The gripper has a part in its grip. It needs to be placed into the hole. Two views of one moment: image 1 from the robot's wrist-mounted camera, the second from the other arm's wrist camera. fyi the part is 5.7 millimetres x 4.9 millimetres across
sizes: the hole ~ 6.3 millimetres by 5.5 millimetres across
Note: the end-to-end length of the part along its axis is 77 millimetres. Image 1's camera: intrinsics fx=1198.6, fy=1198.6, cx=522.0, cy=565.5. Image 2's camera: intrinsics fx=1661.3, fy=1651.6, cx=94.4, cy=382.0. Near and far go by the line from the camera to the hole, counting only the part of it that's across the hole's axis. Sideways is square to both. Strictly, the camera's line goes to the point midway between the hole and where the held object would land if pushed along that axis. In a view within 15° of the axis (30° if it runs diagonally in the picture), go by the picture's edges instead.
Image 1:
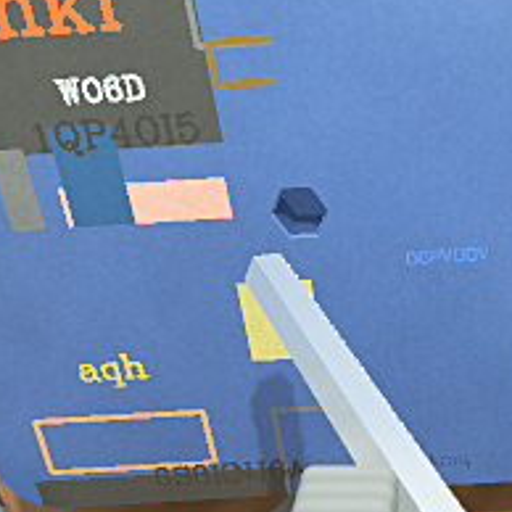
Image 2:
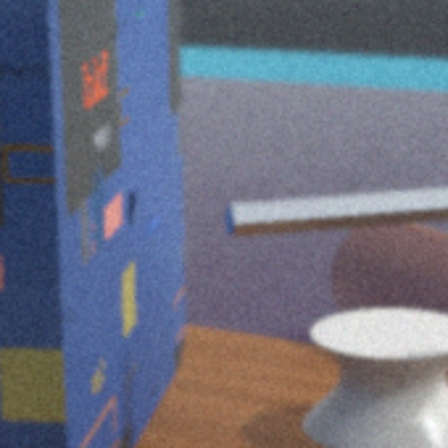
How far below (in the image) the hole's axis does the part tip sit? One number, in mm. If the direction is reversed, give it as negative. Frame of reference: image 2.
1
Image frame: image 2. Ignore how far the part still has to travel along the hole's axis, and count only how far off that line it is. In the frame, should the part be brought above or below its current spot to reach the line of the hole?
Above
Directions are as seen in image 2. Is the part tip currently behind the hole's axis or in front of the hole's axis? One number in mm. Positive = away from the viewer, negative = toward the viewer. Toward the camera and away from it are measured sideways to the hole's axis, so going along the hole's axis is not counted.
-1
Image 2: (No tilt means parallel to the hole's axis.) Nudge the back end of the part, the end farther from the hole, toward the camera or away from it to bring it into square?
Toward the camera
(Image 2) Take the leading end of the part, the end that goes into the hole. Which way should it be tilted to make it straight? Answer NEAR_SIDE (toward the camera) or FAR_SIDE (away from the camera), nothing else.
FAR_SIDE
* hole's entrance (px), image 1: (299, 213)
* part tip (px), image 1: (268, 275)
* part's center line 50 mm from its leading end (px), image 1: (411, 491)
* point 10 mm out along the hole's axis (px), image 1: (287, 244)
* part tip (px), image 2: (228, 220)
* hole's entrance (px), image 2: (132, 210)
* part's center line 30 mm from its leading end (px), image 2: (409, 206)
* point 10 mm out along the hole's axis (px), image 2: (193, 211)
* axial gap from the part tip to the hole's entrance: 16 mm
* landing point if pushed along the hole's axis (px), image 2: (130, 219)
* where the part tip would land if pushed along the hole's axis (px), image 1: (288, 222)
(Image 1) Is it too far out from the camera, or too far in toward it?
Too far out from the camera, 2 mm.
